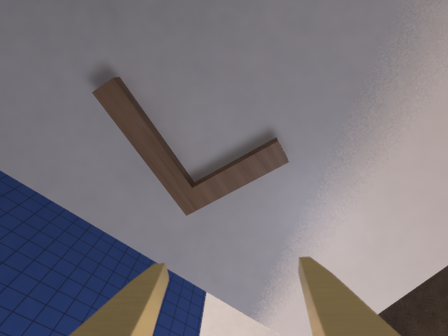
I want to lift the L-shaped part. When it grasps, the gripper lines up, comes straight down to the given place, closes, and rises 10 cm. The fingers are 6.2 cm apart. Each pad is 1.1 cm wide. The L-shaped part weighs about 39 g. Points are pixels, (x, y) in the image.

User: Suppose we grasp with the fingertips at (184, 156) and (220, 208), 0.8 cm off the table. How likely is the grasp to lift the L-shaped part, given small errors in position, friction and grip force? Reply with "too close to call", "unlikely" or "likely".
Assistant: likely
